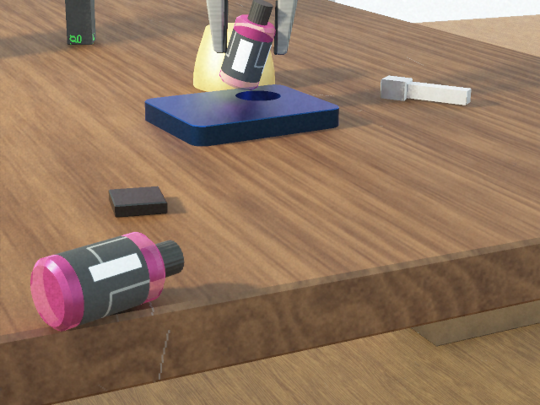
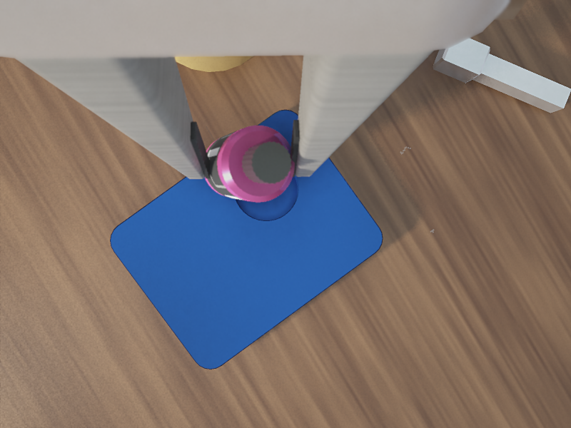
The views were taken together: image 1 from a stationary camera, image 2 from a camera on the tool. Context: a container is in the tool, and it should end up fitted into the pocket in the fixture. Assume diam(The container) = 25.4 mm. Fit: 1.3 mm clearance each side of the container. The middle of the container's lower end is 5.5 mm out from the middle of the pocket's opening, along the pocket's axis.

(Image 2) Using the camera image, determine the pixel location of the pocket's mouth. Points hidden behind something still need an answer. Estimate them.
(266, 188)
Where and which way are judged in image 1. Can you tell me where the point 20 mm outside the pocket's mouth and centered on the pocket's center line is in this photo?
(258, 63)
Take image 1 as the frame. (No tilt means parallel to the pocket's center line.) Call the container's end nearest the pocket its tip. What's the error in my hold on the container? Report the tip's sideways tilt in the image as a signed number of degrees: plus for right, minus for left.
-17°
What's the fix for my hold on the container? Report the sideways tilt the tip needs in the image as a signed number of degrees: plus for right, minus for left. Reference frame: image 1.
17°
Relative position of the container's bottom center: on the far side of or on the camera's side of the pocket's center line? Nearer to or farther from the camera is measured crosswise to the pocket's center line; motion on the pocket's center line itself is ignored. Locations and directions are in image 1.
Far side
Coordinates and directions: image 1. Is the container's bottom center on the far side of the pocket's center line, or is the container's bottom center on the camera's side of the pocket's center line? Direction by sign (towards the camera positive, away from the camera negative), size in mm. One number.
-10.2
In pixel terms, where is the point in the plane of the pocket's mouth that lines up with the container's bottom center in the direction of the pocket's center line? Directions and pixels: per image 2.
(233, 167)
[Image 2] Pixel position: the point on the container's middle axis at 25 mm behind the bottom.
(248, 165)
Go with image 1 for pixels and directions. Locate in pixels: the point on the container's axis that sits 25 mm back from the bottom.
(249, 46)
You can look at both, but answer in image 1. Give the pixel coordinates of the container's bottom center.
(237, 83)
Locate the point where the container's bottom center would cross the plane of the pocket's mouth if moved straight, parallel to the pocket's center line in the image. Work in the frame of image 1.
(237, 91)
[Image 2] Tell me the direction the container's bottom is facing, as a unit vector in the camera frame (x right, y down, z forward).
[-0.33, -0.08, 0.94]
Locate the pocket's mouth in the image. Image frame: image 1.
(258, 95)
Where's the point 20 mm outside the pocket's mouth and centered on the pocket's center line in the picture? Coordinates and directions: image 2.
(265, 185)
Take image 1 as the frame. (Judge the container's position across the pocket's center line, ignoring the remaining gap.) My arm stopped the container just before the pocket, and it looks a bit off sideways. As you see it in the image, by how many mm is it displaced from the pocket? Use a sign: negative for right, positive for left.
+12.8 mm
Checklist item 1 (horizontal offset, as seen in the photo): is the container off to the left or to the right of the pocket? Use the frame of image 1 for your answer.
Left
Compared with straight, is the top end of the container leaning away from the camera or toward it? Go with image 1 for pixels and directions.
Toward
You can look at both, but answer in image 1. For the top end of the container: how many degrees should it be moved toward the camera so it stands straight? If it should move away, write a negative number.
-6°
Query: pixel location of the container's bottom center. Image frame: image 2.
(232, 166)
